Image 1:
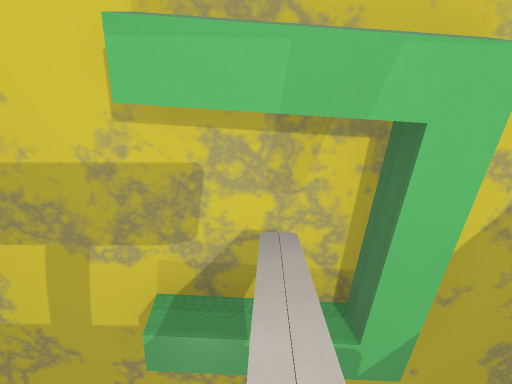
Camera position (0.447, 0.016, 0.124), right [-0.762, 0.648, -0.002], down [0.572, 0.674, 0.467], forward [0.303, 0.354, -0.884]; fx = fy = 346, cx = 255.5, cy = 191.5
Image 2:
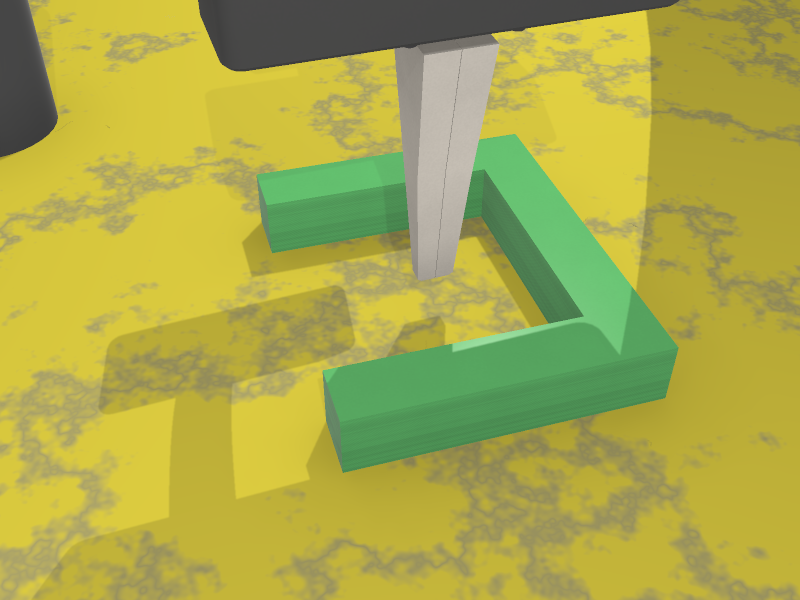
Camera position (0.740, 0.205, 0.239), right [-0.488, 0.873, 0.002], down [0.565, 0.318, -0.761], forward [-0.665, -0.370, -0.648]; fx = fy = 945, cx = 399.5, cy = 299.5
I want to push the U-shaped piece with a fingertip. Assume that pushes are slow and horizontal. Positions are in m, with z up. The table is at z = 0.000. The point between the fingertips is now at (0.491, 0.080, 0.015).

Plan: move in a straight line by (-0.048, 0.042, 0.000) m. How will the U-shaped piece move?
It slides along with almost no turn.
